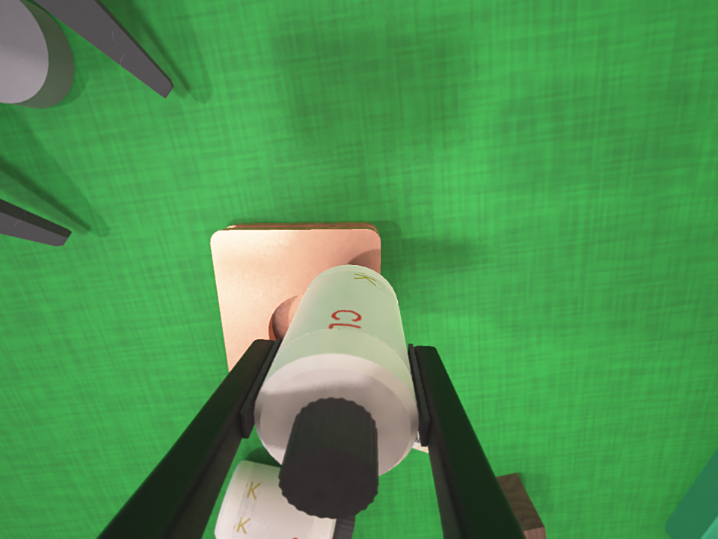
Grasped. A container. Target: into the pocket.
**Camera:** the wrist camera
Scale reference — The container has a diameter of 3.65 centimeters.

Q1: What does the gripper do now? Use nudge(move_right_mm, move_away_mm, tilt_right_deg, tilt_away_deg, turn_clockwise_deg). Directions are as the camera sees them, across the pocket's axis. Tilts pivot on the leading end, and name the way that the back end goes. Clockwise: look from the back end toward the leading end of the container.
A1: nudge(-14.4, 24.6, 1, -3, 0)
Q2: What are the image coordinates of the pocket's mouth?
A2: x=310, y=333
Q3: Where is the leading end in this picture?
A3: x=350, y=307
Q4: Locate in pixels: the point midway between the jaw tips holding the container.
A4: x=344, y=350
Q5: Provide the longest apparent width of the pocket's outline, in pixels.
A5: 85
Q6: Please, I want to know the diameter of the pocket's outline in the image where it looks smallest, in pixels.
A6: 75
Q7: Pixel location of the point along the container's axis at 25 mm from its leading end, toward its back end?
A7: x=346, y=343
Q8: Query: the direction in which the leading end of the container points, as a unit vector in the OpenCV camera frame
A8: [0.03, -0.34, 0.94]
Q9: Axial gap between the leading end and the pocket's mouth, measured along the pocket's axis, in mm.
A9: 19.0 mm
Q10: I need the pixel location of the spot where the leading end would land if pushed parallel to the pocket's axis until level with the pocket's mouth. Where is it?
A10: x=351, y=290
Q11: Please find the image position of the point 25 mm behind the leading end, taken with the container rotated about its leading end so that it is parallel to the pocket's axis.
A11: x=348, y=339
